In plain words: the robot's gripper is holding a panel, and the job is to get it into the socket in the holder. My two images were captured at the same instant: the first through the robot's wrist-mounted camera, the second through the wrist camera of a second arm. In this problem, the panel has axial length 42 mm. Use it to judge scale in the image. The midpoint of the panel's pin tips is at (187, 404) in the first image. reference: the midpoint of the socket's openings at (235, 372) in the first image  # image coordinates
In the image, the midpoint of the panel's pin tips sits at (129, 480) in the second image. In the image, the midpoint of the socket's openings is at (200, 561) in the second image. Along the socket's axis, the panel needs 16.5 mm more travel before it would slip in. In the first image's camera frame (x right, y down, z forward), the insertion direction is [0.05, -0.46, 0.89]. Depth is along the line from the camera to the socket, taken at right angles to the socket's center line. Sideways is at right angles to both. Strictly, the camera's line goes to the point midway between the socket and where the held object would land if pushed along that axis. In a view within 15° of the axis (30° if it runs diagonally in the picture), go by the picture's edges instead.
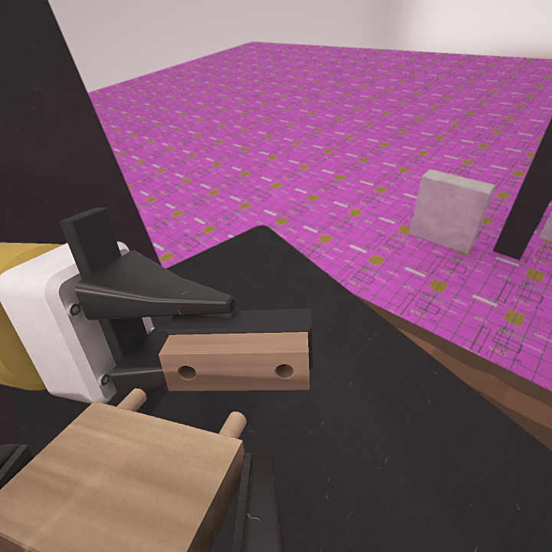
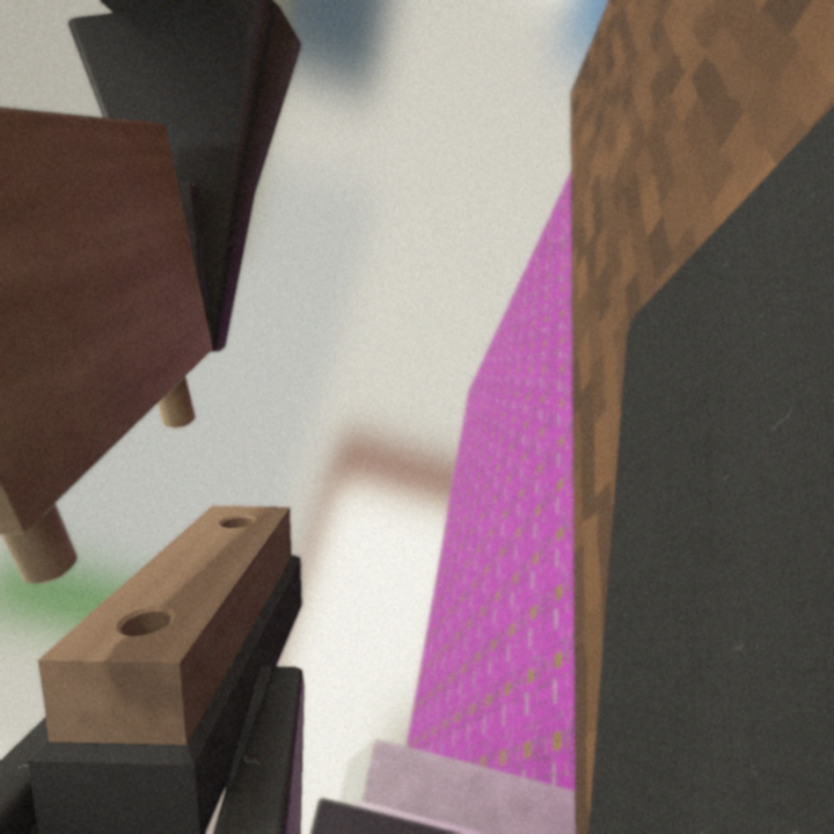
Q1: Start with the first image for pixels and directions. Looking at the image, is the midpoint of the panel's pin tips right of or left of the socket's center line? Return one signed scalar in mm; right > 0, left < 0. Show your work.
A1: Leading end at (187, 404), socket at (235, 372)
Gap along the axis ≈ 16.5 mm
Pushed straight in, it lands at (201, 364)
Its miss has a component of 34.5 px left
Scale that way ≈ 3.07 px/mm
Offset = 34.5 / 3.07 = 11.2 mm
Final answer: -11.2
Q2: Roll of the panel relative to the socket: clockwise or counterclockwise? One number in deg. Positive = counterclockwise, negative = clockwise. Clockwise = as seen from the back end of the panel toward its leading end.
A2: +1
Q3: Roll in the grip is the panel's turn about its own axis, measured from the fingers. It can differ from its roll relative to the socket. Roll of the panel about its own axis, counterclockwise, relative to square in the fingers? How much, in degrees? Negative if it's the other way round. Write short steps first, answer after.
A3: Across its leading end, its midline runs from (134, 391) to (247, 419)
Square in the fingers, that would run from (133, 387) to (247, 424)
So it's rolled about 6° counterclockwise
Final answer: +6
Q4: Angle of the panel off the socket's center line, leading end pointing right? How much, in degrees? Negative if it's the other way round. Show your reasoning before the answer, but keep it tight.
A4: Leading end at (187, 404)
30 mm back along its center line: (108, 510)
If it were straight, that would be at (145, 520)
The difference has a component of 40.3 px left
At about 4.91 px/mm, that's 40.3 / 4.91 = 8.2 mm
Its back end leans asin(8.2 / 30) = 16° that way, so its leading end points right
Final answer: +16
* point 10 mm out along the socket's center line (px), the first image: (230, 396)
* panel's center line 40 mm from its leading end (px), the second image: (15, 132)
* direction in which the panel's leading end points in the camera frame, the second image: [0.02, 0.89, 0.46]
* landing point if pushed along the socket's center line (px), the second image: (141, 596)
